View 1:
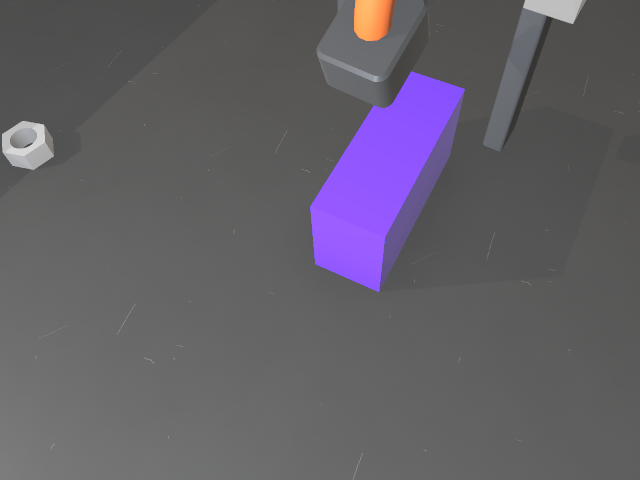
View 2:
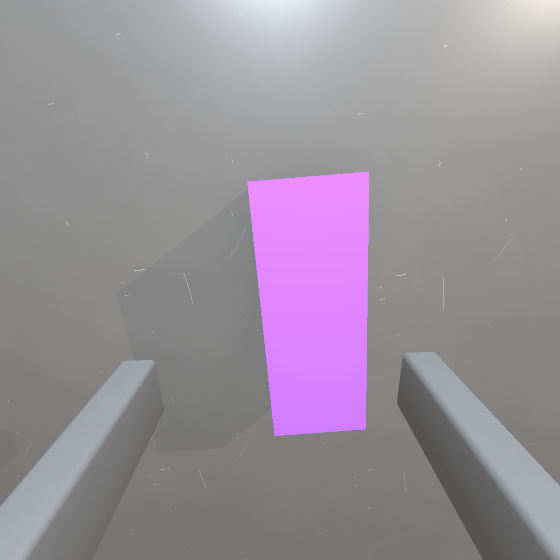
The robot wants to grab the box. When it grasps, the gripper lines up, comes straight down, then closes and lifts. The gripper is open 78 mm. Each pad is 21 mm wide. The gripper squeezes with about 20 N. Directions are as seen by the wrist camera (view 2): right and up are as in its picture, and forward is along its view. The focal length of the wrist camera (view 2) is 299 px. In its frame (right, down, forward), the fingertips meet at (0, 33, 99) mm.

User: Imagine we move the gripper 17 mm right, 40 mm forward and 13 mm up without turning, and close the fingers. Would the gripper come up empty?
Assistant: Yes
